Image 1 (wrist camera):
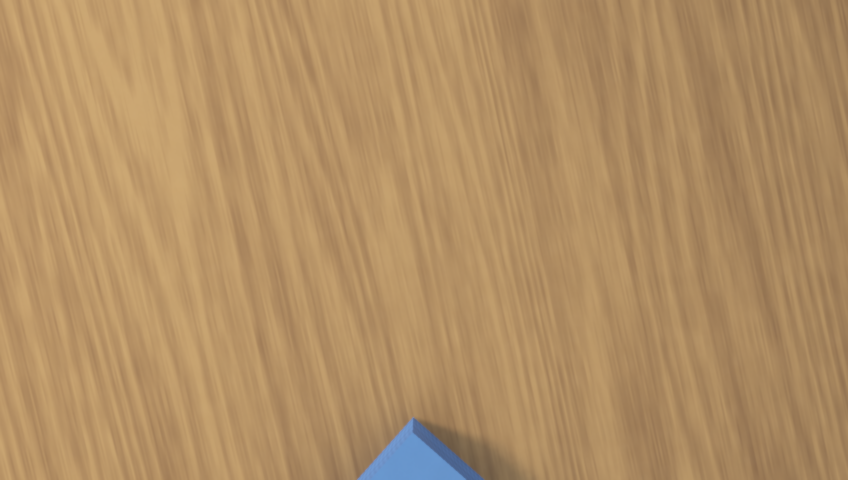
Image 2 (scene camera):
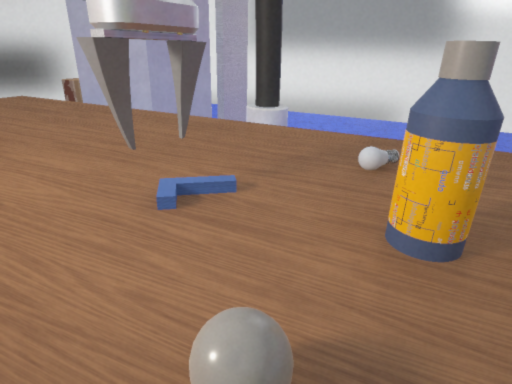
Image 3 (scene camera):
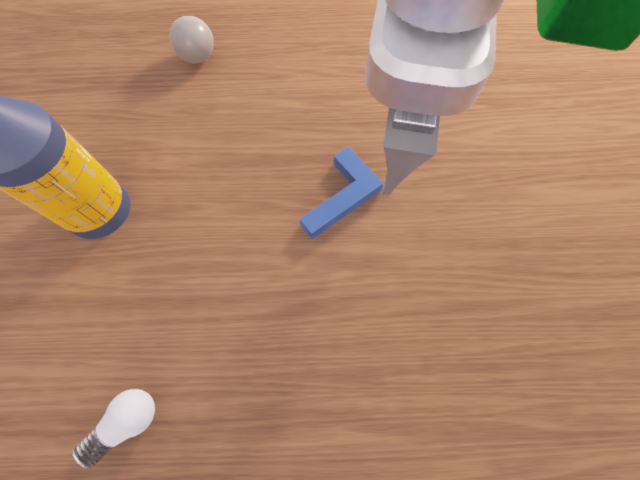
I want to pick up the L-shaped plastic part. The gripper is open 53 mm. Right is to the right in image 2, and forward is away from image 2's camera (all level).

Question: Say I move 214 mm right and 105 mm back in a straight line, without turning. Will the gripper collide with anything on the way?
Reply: Yes
